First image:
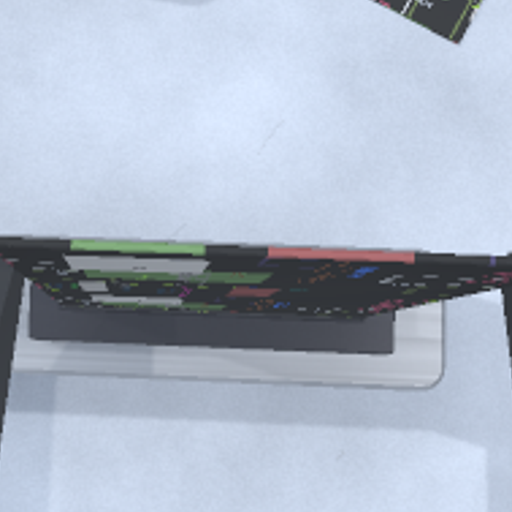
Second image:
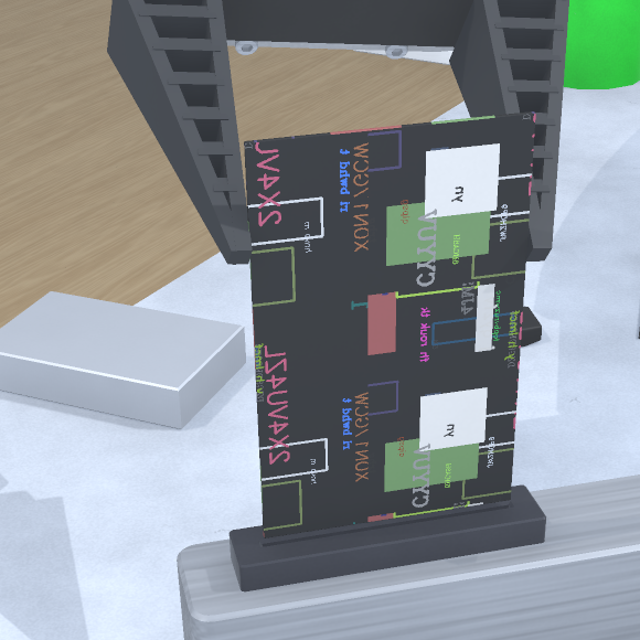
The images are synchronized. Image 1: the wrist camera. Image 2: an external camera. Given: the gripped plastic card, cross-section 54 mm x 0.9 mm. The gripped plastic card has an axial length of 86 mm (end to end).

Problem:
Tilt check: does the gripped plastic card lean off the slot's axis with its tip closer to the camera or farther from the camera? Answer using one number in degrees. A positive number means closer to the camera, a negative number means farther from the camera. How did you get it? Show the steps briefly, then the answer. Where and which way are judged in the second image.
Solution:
If it were straight, the gripped plastic card would be seen about 55° from end-on
It's seen about 54° from end-on
Its tail end leans 55 - 54 = 1° closer to the camera, so its tip points farther from the camera
So: -1
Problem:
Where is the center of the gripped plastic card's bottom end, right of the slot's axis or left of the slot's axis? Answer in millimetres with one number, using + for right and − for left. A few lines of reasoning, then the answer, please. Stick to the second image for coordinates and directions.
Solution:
Tip at [388, 518], slot at [388, 523]
Gap along the axis ≈ 1.3 mm
Pushed straight in, it lands at [388, 523]
Its miss has a component of 0.7 px right
Scale that way ≈ 4.73 px/mm
Offset = 0.7 / 4.73 = 0.1 mm
So: 0.1
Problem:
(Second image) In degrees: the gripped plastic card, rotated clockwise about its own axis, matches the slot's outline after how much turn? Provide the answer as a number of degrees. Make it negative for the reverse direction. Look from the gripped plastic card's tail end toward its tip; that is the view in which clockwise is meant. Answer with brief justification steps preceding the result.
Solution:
Across its tip, its midline runs from [270, 536] to [503, 500]
Matched to the slot, that would run from [270, 536] to [503, 500]
So it's rolled about 0°
So: 0
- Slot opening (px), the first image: [210, 309]
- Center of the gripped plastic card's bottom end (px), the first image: [210, 309]
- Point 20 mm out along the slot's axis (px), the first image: [220, 303]
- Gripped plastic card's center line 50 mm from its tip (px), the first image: [240, 286]
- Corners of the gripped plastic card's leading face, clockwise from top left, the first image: [69, 301], [353, 312], [353, 317], [69, 305]
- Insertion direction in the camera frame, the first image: [0.04, 0.12, 0.99]
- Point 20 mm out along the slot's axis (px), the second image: [388, 443]
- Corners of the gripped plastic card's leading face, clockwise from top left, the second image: [269, 535], [502, 499], [504, 501], [270, 538]
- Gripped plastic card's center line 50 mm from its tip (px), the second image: [390, 306]
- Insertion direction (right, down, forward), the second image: [0.03, 0.86, 0.50]
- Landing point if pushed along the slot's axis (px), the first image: [210, 309]
